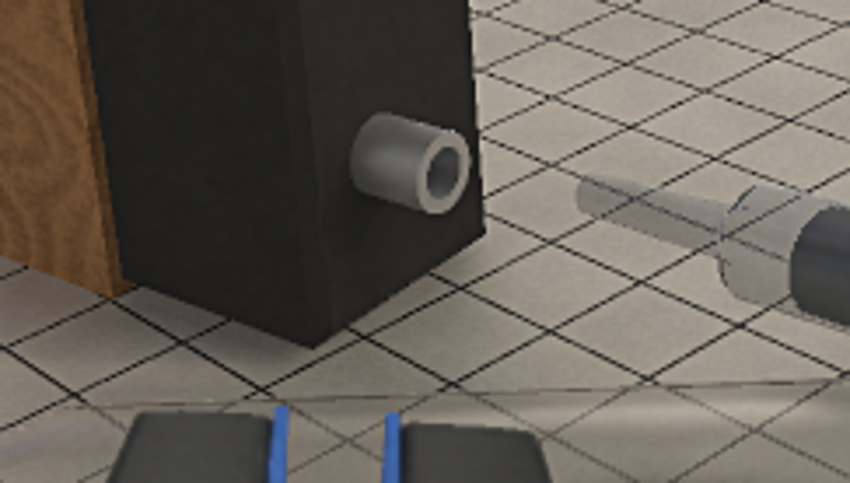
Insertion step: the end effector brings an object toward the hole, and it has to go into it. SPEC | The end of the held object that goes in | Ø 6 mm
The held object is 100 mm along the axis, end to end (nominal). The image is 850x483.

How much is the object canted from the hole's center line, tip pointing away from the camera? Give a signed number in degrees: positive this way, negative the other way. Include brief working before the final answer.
If it were straight, the object would be seen about 58° from end-on
It's seen about 48° from end-on
Its rear end leans 58 - 48 = 10° toward the camera, so its tip points away from the camera
Answer: 10
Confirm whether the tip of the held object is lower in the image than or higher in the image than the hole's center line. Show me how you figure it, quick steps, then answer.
Tip at [590, 193], hole at [443, 173]
Gap along the axis ≈ 21.2 mm
Pushed straight in, it lands at [441, 150]
Its miss has a component of 21.0 px up in the image
Scale that way ≈ 8.48 px/mm
Offset = 21.0 / 8.48 = 2.5 mm
Answer: higher
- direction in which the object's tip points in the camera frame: [-0.64, -0.16, 0.76]
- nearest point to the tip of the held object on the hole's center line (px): [591, 216]
